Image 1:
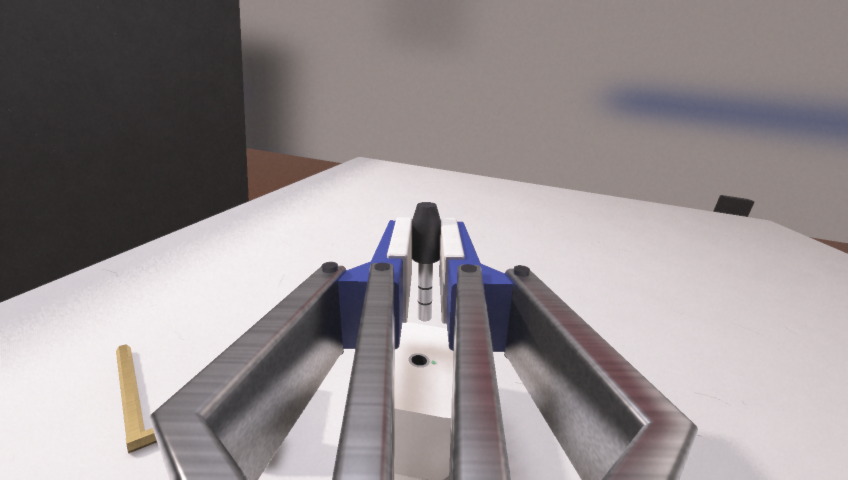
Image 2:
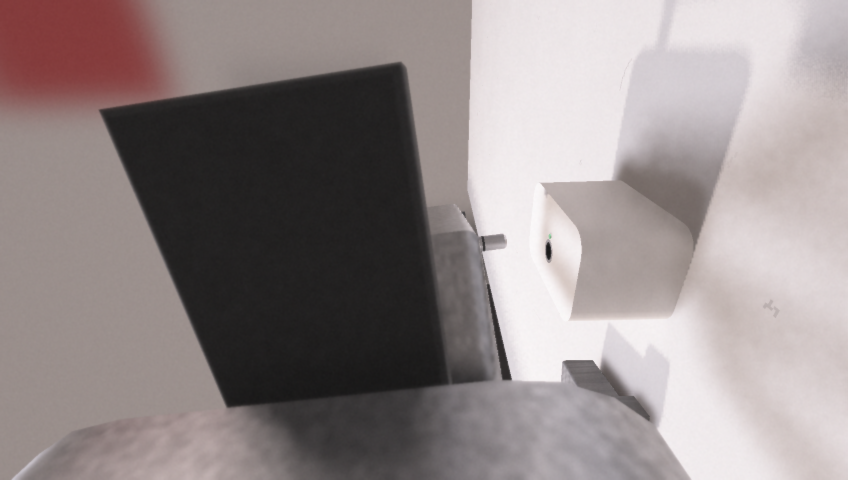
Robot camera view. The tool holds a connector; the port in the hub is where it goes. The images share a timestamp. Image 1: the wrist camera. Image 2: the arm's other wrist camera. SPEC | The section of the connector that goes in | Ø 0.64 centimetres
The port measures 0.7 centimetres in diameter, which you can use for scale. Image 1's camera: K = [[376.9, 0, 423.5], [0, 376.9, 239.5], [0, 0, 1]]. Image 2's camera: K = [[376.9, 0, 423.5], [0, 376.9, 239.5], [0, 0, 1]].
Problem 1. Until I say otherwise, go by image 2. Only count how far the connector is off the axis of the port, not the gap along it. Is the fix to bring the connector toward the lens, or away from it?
Toward the lens, 9.5 mm.
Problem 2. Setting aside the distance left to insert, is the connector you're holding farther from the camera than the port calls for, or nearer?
Farther
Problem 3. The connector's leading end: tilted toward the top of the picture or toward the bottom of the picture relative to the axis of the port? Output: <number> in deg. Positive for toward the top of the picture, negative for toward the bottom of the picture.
+6
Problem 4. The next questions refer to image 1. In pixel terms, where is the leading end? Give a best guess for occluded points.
(424, 319)
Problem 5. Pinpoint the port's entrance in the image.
(419, 360)
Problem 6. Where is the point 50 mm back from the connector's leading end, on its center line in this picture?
(426, 212)
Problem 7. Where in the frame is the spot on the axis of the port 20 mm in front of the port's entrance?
(424, 321)
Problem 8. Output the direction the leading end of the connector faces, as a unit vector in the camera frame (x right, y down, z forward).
[-0.02, 0.93, 0.36]
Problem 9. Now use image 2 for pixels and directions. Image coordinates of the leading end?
(506, 240)
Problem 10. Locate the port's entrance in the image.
(548, 251)
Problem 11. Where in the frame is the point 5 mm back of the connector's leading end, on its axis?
(493, 242)
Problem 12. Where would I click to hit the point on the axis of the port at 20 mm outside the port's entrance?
(496, 252)
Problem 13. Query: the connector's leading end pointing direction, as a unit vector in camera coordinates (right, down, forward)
[0.99, -0.13, -0.06]
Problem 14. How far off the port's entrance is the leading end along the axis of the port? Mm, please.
14.3 mm
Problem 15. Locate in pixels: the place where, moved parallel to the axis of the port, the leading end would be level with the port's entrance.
(541, 239)
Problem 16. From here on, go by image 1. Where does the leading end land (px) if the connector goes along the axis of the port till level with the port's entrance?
(420, 345)
